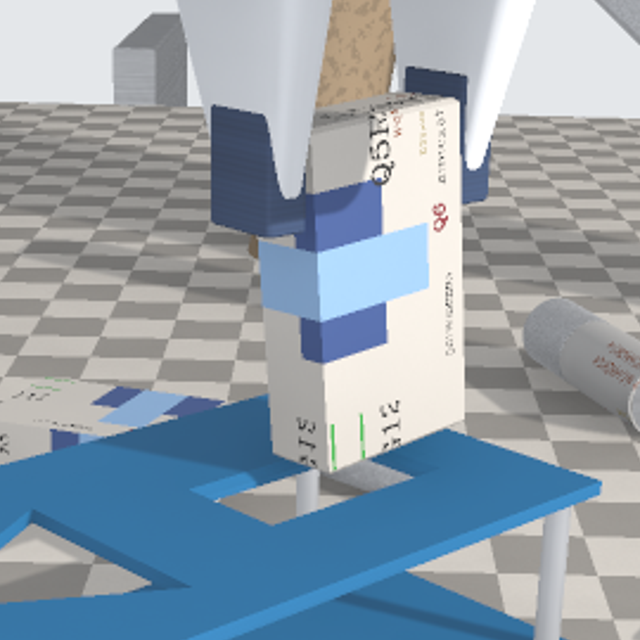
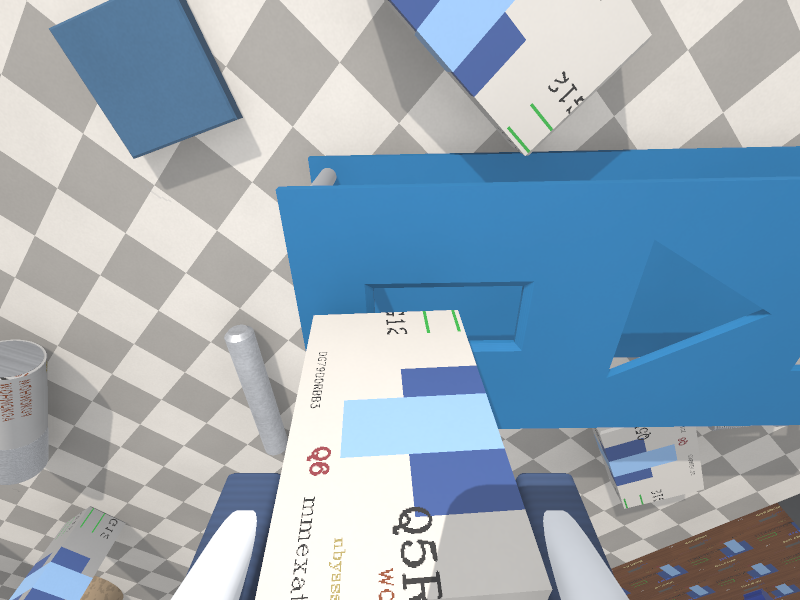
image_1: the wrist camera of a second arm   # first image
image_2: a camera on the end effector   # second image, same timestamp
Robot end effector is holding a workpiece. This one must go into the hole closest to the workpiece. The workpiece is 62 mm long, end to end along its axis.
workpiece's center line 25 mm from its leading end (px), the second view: [391, 408]
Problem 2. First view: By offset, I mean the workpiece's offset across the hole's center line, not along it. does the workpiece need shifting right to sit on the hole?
no
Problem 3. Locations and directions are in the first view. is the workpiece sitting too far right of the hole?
yes
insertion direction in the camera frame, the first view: [-0.03, 0.91, 0.40]
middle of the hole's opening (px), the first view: [317, 478]
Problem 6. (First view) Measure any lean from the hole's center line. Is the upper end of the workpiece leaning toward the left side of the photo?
Yes
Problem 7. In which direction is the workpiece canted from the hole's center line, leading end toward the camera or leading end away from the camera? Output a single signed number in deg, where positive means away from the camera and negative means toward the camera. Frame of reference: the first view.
1
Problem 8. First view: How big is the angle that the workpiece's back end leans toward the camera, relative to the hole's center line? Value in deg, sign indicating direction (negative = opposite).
1
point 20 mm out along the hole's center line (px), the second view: [456, 369]
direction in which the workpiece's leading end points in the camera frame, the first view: [0.05, 0.91, 0.42]
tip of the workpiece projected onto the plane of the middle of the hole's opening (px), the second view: [387, 327]
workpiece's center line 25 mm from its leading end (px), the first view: [365, 313]
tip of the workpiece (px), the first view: [370, 439]
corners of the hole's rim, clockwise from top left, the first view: [203, 489], [356, 442], [425, 468], [272, 519]
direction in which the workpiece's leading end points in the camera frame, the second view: [-0.07, -0.55, 0.83]
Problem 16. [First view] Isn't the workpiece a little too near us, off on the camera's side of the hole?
No
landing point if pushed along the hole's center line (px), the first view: [370, 455]
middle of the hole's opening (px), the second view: [447, 319]
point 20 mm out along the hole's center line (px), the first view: [319, 375]
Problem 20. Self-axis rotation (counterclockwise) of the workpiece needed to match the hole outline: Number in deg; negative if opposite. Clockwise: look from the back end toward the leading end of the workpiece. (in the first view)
1
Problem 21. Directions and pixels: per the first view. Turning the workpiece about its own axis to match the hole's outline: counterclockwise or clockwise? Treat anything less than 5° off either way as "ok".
ok
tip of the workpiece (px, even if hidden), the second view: [386, 334]
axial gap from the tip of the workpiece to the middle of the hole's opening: 3 mm
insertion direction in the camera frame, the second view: [0.00, -0.52, 0.85]
